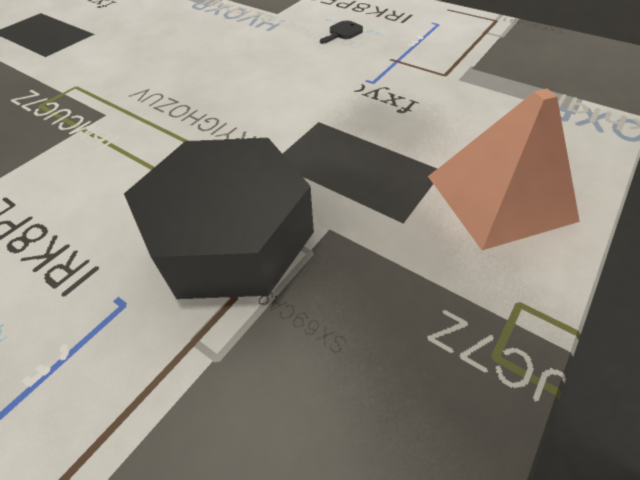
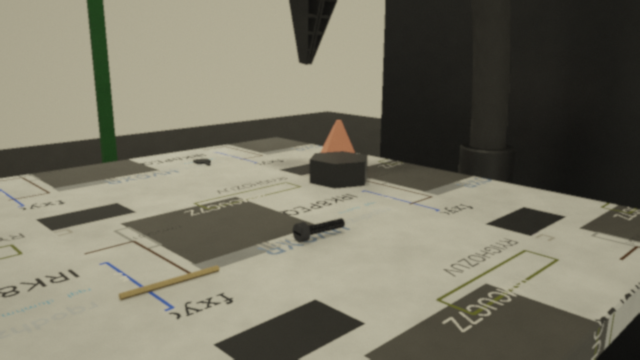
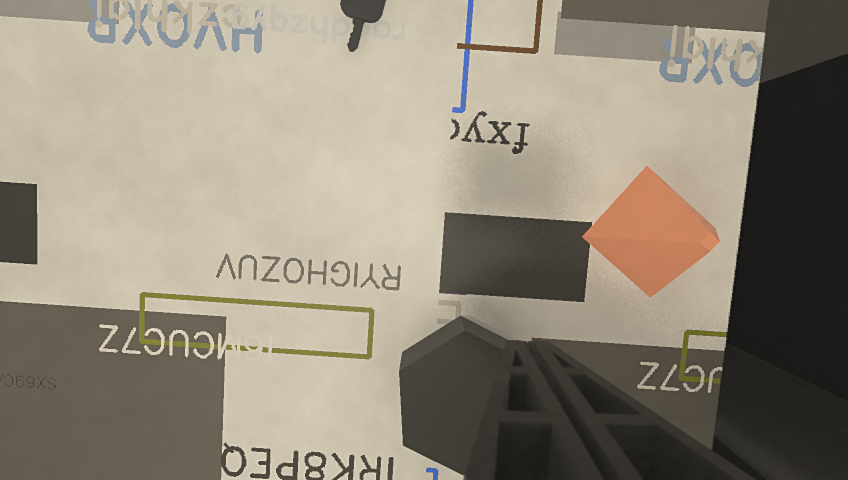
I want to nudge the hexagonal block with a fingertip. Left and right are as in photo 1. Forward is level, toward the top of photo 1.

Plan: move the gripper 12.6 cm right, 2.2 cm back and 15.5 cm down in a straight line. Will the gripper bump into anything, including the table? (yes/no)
yes
